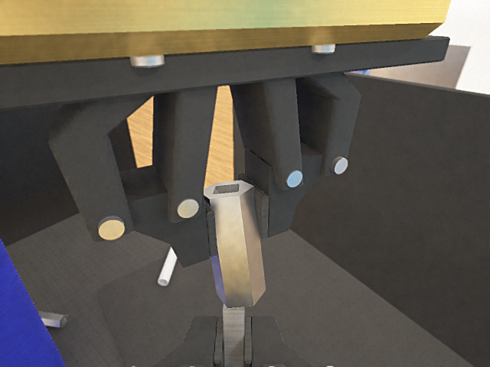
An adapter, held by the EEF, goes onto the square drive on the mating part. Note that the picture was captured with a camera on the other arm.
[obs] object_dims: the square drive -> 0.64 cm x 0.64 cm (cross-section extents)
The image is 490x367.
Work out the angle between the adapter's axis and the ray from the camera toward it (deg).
52
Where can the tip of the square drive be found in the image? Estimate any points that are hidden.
(234,304)
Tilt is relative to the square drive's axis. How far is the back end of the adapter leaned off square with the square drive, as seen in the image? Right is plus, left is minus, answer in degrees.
-7°
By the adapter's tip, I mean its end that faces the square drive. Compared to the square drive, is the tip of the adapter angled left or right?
Right.
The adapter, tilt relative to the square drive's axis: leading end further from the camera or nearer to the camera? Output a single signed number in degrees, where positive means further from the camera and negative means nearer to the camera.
9
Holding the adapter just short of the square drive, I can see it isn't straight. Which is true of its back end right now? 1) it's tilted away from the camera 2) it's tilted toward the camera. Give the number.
2
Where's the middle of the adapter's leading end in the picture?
(241,292)
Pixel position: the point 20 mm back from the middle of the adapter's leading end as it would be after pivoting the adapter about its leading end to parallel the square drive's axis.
(241,229)
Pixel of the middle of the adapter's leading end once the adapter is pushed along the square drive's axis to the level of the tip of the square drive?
(241,303)
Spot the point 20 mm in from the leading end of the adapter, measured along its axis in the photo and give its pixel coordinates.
(232,233)
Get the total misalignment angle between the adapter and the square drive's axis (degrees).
11
